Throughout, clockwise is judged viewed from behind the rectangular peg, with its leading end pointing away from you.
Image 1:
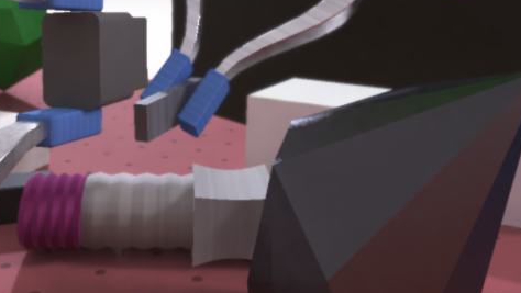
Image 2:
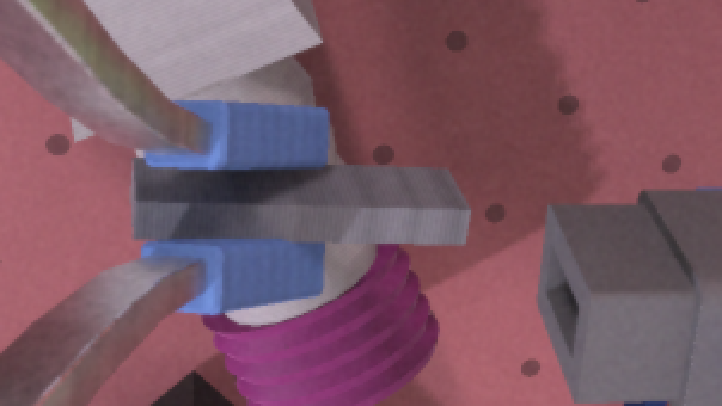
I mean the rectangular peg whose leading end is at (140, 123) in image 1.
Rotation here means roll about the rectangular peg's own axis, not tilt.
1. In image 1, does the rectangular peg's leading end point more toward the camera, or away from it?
Toward
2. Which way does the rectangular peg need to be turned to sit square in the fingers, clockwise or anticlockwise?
Anticlockwise
